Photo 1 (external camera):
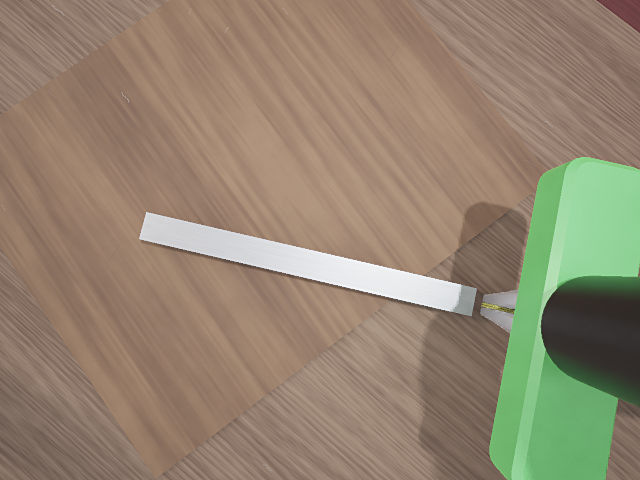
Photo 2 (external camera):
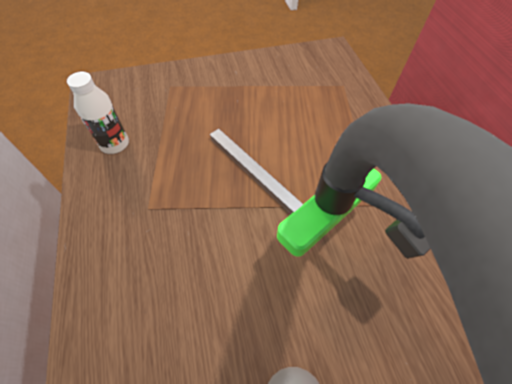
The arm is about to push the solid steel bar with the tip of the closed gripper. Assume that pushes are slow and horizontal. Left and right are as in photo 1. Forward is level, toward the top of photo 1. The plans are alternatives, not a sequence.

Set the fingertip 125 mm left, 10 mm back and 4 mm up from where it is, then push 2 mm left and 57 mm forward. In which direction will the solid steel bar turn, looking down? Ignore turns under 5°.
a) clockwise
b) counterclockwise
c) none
c

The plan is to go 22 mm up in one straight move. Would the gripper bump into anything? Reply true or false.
false

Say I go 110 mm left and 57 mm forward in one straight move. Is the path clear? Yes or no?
No

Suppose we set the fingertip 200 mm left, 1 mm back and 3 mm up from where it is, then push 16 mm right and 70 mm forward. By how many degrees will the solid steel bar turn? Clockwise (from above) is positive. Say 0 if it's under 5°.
19

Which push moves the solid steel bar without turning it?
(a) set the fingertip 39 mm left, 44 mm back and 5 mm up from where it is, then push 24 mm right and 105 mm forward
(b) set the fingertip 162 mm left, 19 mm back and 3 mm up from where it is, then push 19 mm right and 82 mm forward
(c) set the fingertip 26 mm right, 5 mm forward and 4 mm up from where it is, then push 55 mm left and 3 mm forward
(c)

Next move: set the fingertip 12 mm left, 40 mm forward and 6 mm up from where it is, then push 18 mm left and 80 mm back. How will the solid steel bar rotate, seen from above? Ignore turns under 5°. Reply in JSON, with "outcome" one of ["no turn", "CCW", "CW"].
{"outcome": "CW"}

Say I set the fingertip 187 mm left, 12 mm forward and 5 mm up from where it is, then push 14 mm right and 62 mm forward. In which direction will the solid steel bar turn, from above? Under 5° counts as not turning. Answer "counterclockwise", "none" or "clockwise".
clockwise

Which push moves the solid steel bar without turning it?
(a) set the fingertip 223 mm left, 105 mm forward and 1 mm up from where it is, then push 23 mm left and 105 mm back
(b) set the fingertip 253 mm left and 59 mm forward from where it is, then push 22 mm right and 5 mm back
(b)

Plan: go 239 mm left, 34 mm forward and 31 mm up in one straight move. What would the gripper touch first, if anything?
The solid steel bar
